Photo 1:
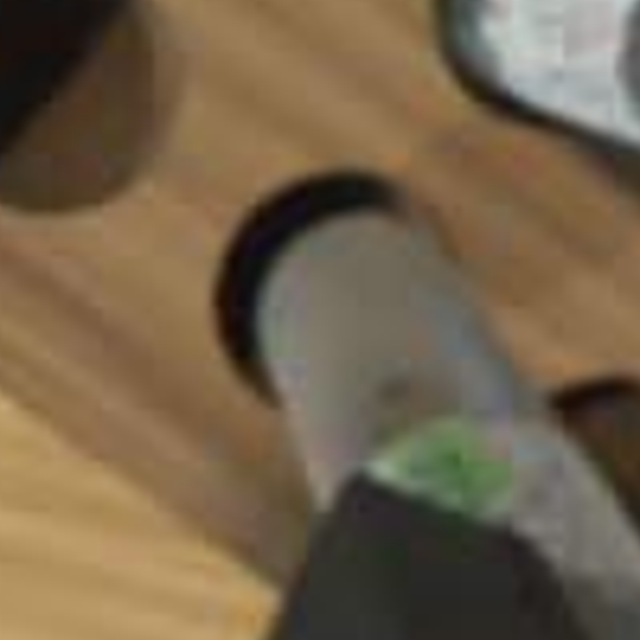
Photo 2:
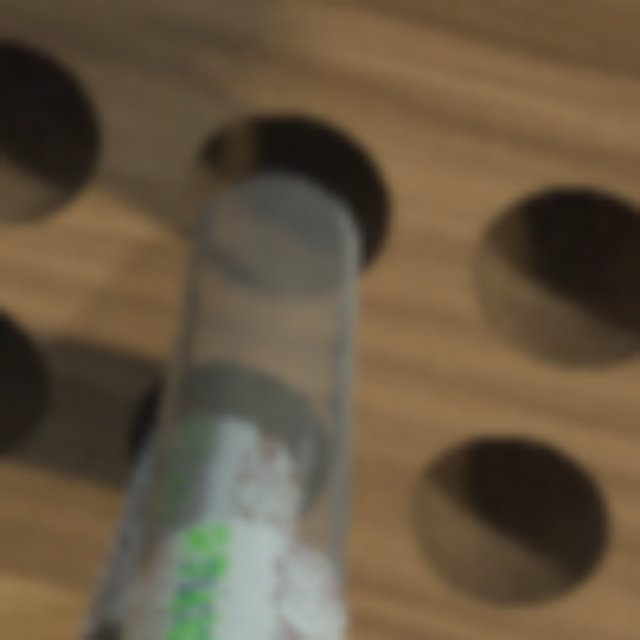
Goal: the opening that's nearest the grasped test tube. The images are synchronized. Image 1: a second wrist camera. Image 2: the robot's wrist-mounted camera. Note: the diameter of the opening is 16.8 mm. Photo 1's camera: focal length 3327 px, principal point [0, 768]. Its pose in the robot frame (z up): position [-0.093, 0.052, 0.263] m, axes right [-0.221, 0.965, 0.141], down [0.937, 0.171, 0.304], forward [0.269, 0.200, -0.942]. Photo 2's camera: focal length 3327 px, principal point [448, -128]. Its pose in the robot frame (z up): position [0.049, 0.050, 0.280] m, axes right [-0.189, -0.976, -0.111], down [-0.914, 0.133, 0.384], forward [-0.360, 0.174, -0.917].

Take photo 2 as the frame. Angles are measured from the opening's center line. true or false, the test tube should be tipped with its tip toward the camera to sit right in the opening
true

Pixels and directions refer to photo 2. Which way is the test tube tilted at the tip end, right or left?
Left
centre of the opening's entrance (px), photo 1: [337, 297]
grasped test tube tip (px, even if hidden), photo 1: [362, 315]
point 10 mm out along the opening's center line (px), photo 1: [374, 324]
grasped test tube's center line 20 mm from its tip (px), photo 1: [397, 386]
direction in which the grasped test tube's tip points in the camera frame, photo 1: [0.00, -0.33, 0.94]
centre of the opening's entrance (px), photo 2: [287, 205]
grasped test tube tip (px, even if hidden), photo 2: [274, 249]
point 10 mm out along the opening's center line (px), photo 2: [266, 268]
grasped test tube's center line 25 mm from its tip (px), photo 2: [259, 398]
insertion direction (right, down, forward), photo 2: [0.11, -0.38, 0.92]
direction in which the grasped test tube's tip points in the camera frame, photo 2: [-0.01, -0.31, 0.95]
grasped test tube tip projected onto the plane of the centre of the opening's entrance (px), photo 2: [288, 205]
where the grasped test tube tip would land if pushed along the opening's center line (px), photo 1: [335, 296]

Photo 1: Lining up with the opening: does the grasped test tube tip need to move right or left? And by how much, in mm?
0.1 mm right

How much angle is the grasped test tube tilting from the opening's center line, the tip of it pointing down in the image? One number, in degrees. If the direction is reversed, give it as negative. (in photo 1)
-2

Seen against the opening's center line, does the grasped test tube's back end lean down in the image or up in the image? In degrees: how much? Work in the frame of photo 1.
2° down
